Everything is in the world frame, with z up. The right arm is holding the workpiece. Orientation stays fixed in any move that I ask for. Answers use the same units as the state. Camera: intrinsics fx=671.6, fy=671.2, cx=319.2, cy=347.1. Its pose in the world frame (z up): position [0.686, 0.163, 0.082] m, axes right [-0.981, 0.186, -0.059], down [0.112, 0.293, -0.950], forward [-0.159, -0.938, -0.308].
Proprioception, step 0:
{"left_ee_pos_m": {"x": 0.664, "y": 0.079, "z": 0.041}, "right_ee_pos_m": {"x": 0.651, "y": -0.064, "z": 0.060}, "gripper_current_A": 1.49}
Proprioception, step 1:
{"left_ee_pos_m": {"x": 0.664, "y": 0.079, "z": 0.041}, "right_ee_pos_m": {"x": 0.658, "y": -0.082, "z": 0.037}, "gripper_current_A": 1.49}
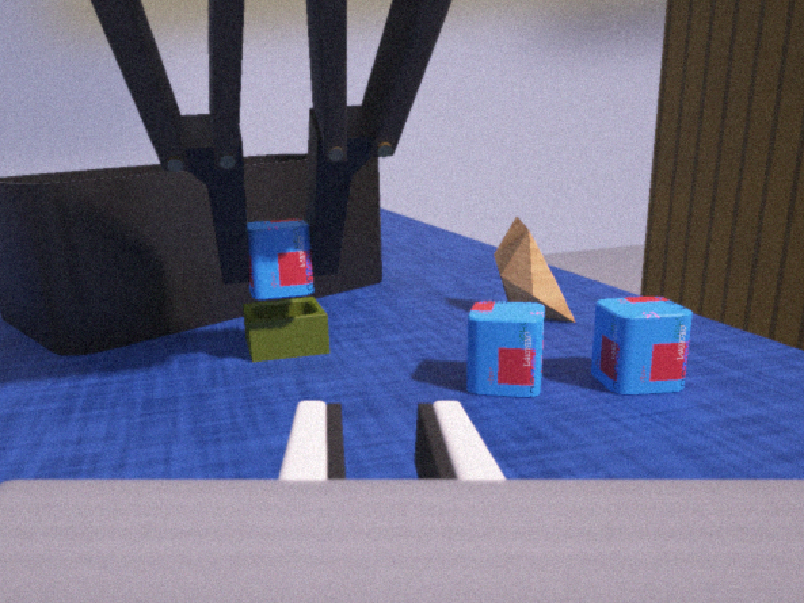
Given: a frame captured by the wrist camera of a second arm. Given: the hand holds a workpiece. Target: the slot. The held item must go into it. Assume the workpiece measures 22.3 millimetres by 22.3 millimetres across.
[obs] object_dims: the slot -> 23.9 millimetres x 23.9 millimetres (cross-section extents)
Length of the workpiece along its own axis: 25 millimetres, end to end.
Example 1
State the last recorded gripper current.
1.49 A
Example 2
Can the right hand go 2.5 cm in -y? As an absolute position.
{"x": 0.658, "y": -0.107, "z": 0.037}
